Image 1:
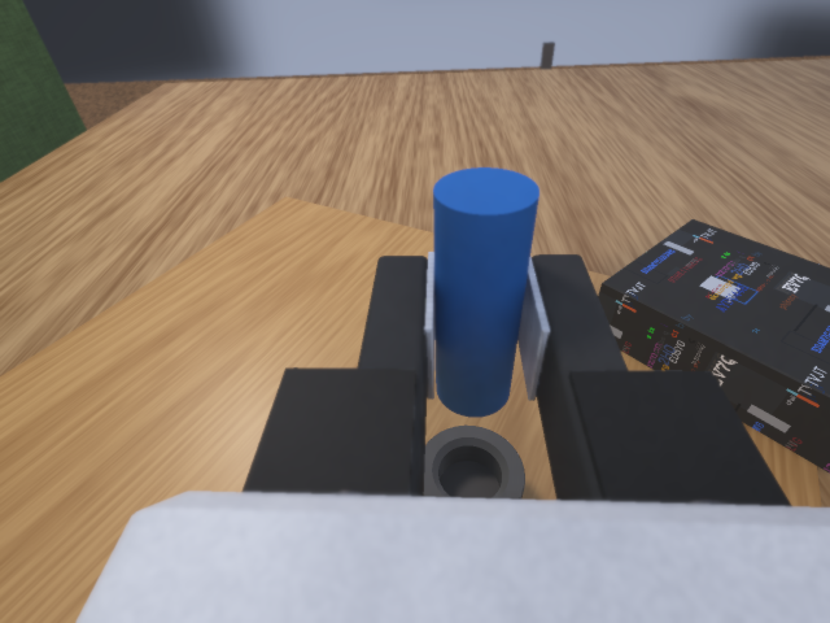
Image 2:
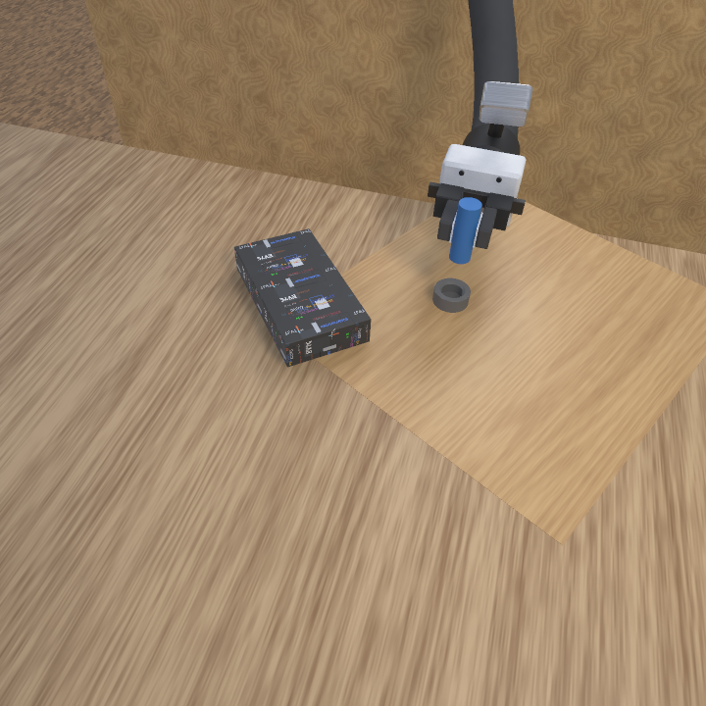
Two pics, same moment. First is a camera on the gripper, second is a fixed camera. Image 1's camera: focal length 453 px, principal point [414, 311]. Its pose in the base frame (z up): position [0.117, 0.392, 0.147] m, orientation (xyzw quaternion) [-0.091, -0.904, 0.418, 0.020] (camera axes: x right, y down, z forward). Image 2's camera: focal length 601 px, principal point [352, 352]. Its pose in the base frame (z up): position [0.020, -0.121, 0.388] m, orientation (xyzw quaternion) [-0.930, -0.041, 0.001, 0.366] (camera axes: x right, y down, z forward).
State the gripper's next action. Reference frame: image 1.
Shift the gripped cylinder 1 mm right and 1 mm to the near side. Then push it straight in.
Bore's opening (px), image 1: [470, 470]
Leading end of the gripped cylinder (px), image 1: [472, 387]
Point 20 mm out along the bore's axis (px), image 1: [473, 433]
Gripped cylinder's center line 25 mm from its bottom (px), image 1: [477, 315]
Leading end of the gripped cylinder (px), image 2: [459, 257]
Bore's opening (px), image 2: [452, 289]
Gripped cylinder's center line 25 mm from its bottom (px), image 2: [464, 234]
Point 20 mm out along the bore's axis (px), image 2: [455, 273]
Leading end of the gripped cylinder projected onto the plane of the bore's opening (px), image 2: [453, 290]
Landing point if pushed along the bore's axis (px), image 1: [467, 466]
